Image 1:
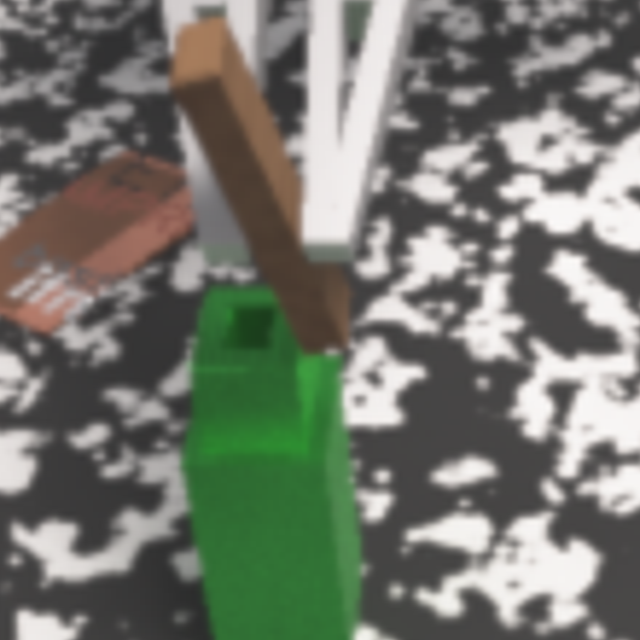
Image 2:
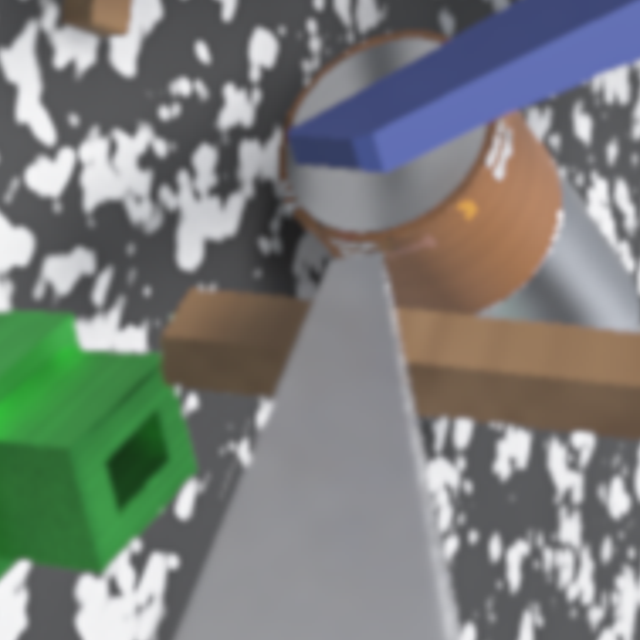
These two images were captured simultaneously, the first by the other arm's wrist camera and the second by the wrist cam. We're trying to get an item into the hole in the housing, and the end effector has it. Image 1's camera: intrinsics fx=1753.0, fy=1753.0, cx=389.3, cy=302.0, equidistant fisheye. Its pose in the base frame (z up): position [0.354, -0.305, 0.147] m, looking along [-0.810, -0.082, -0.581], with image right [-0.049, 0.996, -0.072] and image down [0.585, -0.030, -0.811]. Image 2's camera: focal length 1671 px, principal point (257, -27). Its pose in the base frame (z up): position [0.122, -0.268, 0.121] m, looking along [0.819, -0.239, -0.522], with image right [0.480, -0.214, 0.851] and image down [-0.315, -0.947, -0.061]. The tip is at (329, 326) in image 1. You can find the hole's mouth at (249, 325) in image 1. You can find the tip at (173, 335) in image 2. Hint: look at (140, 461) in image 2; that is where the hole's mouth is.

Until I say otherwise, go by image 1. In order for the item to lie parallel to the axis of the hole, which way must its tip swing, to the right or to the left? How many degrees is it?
13.3 degrees left
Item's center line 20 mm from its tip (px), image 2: (426, 362)
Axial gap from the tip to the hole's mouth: 3 mm
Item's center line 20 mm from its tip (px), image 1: (263, 189)
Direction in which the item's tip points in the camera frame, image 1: [0.27, 0.62, 0.73]
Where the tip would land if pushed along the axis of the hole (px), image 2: (144, 333)
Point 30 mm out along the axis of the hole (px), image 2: (493, 500)
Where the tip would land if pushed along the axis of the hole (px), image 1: (332, 349)

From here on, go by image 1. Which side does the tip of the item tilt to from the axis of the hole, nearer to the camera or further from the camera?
Further

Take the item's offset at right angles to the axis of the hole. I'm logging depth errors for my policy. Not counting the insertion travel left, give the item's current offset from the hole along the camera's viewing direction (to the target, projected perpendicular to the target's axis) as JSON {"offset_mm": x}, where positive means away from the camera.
{"offset_mm": -6}

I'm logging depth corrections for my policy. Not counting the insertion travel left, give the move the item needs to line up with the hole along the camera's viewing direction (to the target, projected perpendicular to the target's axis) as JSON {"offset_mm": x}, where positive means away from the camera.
{"offset_mm": 6}

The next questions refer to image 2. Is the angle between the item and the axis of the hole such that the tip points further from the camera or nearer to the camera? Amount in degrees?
17.9 degrees nearer

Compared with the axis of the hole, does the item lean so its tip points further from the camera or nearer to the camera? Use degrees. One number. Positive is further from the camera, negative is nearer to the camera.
-17.9

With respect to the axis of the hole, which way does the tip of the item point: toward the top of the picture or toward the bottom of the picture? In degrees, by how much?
1.5 degrees up

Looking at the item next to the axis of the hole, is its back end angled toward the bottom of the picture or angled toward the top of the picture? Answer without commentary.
Down
